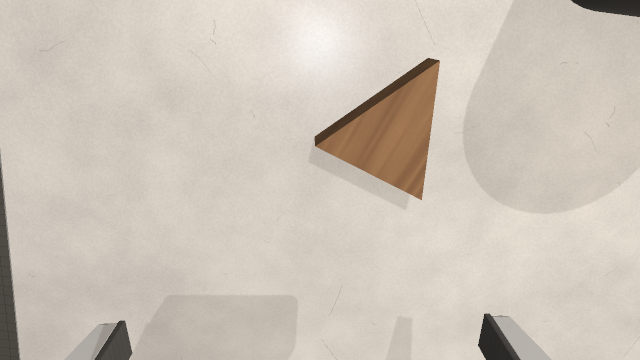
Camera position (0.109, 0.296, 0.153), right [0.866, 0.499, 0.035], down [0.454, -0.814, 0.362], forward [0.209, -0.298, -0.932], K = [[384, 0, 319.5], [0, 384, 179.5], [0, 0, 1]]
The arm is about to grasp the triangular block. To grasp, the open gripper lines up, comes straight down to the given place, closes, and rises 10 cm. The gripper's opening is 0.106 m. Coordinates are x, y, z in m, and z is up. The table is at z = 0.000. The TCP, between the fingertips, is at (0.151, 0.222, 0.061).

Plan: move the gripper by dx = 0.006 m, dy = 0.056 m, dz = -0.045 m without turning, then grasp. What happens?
A finger catches its edge, and pushes it aside.

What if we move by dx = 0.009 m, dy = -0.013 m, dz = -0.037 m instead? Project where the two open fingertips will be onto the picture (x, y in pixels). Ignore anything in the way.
(179, 297) and (439, 292)

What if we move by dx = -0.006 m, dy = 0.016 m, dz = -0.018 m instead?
(151, 253) and (472, 249)
